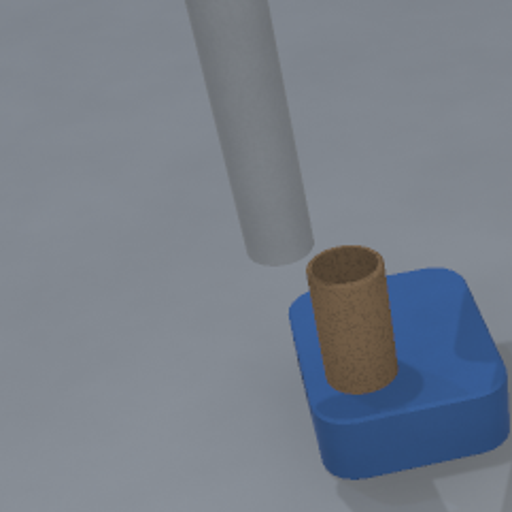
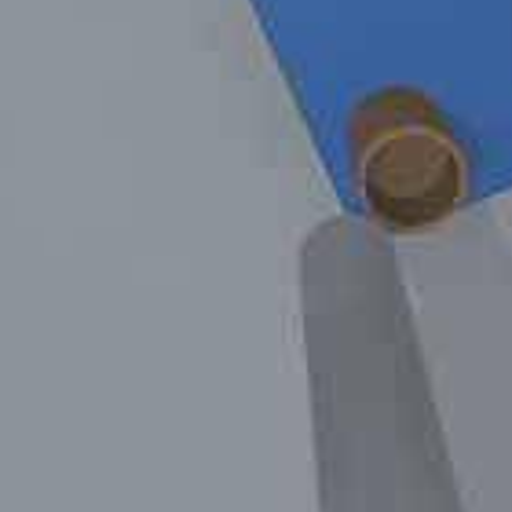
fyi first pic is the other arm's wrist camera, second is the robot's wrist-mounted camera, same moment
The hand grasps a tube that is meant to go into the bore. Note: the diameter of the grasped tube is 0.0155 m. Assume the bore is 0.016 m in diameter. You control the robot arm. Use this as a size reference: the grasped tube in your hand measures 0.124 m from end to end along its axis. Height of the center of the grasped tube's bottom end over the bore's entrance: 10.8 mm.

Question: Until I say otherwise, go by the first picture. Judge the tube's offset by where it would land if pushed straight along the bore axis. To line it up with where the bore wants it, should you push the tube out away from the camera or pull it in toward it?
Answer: Push out
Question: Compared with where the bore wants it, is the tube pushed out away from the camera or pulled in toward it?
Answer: Pulled in
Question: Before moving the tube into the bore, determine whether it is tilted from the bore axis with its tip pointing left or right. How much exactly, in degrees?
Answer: 0.7 degrees right
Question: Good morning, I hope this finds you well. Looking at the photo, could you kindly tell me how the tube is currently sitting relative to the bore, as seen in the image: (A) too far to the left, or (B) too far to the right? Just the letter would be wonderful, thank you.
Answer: A
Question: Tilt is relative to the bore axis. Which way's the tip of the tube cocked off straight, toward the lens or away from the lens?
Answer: Away
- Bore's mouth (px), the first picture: (344, 265)
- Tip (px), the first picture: (280, 245)
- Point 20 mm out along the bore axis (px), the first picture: (332, 188)
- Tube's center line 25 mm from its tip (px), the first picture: (258, 146)
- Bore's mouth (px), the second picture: (412, 181)
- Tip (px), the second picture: (347, 259)
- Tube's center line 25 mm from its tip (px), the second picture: (359, 331)
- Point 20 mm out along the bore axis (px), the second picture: (426, 217)
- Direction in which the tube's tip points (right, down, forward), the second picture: [-0.19, -0.35, 0.92]
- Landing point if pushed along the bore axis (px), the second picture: (344, 237)
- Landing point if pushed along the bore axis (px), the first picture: (288, 286)
